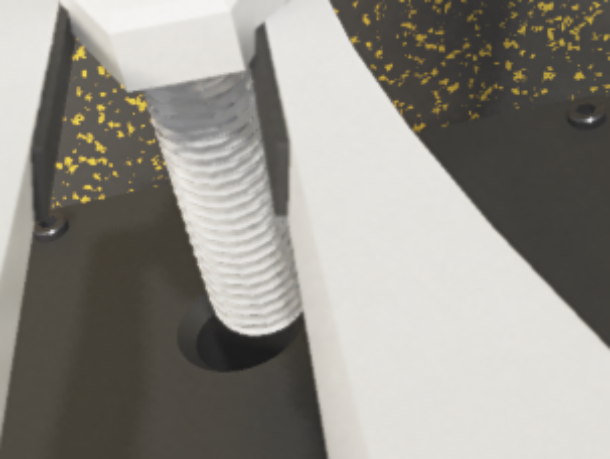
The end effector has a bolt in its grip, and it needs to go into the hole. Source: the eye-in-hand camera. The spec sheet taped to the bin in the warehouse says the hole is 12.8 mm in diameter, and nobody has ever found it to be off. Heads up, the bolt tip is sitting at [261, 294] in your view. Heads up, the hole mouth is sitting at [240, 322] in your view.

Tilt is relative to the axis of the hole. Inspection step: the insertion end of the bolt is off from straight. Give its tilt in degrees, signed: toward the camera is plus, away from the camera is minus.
-14°
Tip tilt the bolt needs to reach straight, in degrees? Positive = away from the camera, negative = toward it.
-14°
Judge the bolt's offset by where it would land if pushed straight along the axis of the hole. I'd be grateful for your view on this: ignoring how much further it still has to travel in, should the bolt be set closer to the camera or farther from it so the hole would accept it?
farther
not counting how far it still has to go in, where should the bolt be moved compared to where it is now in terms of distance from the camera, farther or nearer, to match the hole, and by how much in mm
farther, 7.3 mm
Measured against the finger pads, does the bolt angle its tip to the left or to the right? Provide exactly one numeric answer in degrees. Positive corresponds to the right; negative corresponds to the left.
12
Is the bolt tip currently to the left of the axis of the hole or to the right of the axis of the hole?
Right
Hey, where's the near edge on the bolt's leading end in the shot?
[273, 333]
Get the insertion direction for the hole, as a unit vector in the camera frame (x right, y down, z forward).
[0.24, 0.88, 0.41]
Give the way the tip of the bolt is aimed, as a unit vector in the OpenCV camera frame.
[0.18, 0.77, 0.62]
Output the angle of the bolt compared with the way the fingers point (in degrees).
71°
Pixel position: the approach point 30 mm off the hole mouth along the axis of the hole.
[178, 127]
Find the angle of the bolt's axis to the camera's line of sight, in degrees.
37°
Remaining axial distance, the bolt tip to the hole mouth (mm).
9.1 mm
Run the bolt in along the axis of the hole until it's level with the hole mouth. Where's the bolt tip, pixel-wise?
[278, 351]
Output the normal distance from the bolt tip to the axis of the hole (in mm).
8.0 mm
